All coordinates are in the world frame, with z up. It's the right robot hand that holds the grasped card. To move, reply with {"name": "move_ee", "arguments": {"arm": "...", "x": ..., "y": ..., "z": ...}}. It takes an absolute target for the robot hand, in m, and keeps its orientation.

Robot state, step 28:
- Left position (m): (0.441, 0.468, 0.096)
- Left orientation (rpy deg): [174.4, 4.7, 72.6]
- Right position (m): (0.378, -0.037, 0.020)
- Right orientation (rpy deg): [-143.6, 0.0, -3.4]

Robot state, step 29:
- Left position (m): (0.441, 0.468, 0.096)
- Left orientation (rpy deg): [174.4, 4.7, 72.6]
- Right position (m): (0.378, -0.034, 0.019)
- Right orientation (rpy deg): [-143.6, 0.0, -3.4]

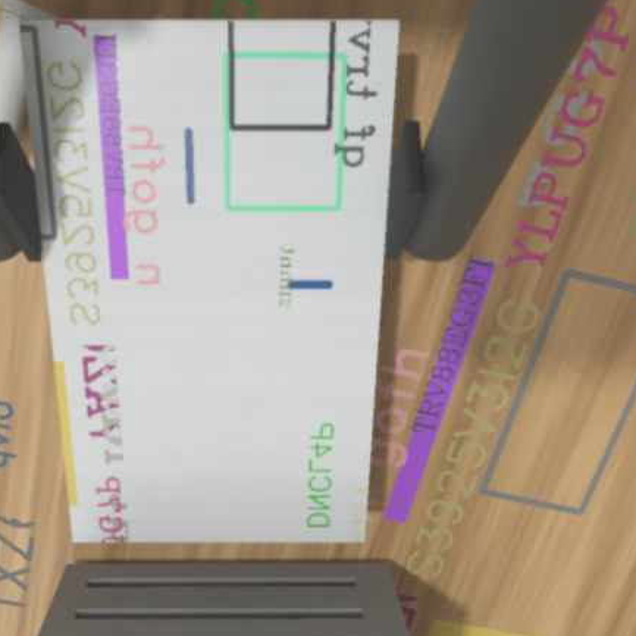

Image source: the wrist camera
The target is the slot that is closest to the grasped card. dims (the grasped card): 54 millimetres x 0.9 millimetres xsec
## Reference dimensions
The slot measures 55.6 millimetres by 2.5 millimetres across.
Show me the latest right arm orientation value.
[-143.6, 0.0, -3.4]
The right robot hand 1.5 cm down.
{"name": "move_ee", "arguments": {"arm": "right", "x": 0.378, "y": -0.034, "z": 0.004}}
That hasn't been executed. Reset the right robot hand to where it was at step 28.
{"name": "move_ee", "arguments": {"arm": "right", "x": 0.378, "y": -0.037, "z": 0.020}}
